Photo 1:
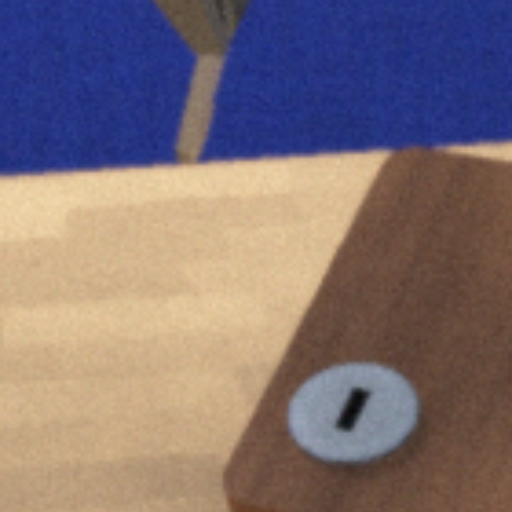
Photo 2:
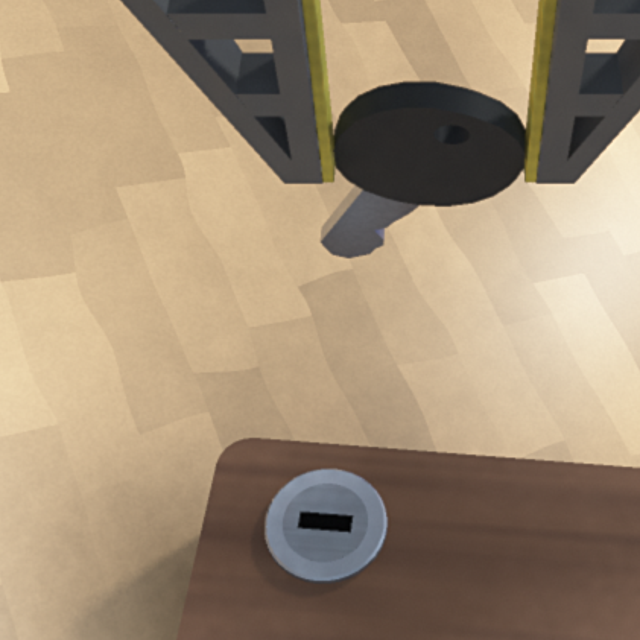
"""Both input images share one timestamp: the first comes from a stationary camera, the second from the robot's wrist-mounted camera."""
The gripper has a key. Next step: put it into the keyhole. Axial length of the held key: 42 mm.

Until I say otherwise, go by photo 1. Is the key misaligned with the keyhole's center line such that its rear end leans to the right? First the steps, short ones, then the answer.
Tip at [187, 161]
10 mm back along its center line: [202, 99]
If it were straight, that would be at [176, 109]
The difference has a component of 27.2 px to the right
At about 6.99 px/mm, that's 27.2 / 6.99 = 3.9 mm
Its rear end leans asin(3.9 / 10) = 23° that way, so its tip points to the left
Final answer: Yes
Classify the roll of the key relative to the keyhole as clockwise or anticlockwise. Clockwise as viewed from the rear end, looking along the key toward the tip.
Anticlockwise
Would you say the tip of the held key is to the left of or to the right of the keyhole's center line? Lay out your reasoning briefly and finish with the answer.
Tip at [187, 161], keyhole at [352, 409]
Gap along the axis ≈ 44.4 mm
Pushed straight in, it lands at [231, 372]
Its miss has a component of 111.8 px to the left
Scale that way ≈ 6.49 px/mm
Offset = 111.8 / 6.49 = 17.2 mm
Final answer: Left
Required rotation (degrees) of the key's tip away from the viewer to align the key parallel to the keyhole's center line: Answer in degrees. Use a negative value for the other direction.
17
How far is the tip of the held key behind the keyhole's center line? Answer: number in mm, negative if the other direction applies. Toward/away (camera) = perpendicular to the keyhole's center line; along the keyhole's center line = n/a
12.8
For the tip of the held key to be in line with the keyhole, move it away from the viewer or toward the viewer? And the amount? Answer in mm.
12.8 mm toward
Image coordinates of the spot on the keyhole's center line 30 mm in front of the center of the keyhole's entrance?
[328, 269]
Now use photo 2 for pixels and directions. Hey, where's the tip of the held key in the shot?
[341, 249]
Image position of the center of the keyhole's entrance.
[325, 521]
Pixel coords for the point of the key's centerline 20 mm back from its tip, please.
[393, 189]
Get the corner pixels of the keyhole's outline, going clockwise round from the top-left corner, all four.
[300, 511], [353, 515], [351, 532], [297, 528]
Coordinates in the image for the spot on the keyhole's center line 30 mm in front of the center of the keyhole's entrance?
[308, 429]
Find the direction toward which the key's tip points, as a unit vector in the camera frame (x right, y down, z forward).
[-0.40, 0.30, 0.87]
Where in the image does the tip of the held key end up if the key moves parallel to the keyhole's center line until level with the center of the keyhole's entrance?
[358, 412]
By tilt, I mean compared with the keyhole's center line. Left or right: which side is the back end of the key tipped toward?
Right
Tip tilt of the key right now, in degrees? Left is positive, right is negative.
+21°
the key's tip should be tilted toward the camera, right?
yes
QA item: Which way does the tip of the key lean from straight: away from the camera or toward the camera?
The tip leans 19° away from the camera.
